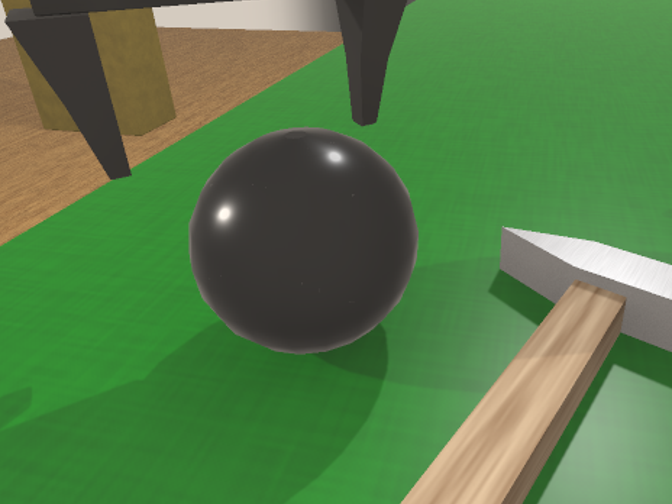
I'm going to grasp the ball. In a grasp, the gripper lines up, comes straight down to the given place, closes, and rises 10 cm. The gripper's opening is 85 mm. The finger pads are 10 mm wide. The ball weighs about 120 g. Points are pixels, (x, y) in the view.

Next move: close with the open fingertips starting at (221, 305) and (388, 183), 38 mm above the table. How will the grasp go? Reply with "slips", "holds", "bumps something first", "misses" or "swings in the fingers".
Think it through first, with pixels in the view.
Way in: clear.
The fingers overlap it by 35 mm from their tips.
Width at the pads: 72 mm
Once gripped, the pads press on it about 10° from head-on.
Weight: about 120 g
Center of mass: (308, 238), 4 mm horizontally from the middle of where it's gripped
The pads can hold that.
Answer: holds
